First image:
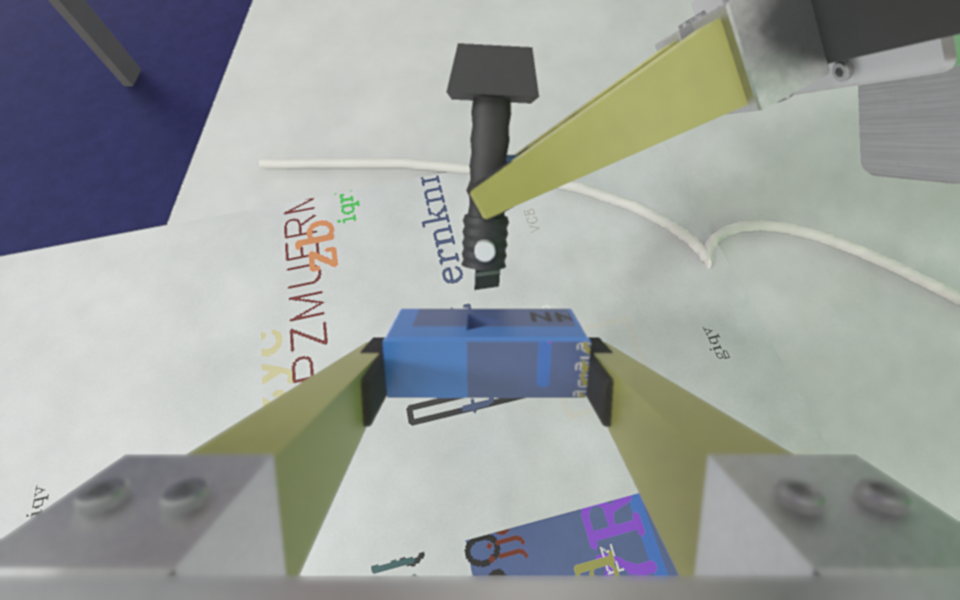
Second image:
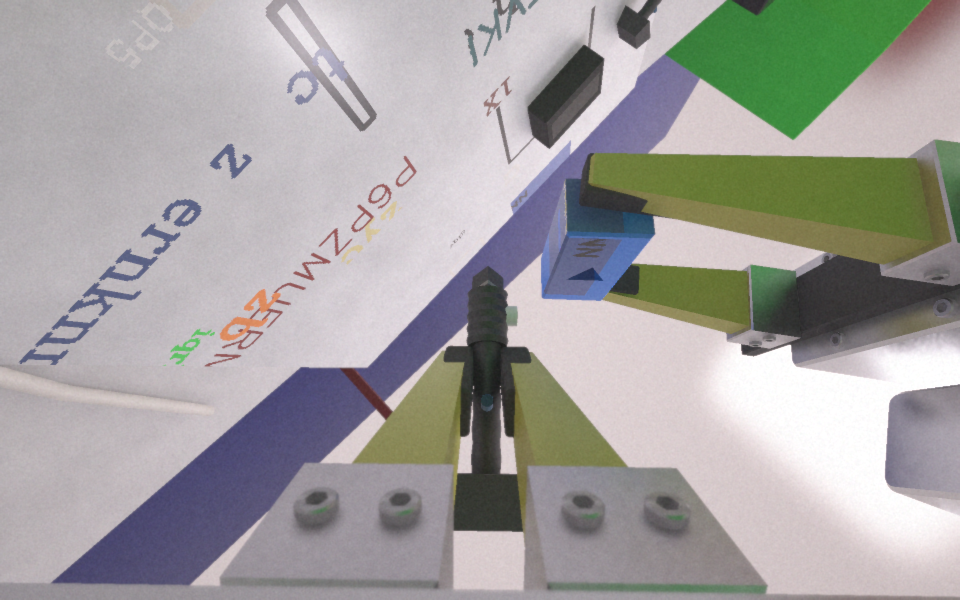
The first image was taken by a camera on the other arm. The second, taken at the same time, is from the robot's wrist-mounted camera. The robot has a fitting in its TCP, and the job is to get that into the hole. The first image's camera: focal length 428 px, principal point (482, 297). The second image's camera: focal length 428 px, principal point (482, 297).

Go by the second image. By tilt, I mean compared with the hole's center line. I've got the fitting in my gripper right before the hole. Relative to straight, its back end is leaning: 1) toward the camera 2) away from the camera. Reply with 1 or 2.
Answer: 1

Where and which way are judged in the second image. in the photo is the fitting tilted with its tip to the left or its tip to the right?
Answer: left

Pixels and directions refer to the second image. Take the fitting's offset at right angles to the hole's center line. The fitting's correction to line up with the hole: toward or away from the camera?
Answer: Away

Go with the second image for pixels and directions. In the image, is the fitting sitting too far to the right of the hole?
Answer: No

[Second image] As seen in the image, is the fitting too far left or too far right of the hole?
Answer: Too far left

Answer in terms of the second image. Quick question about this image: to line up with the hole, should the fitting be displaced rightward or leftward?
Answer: It should be displaced rightward.
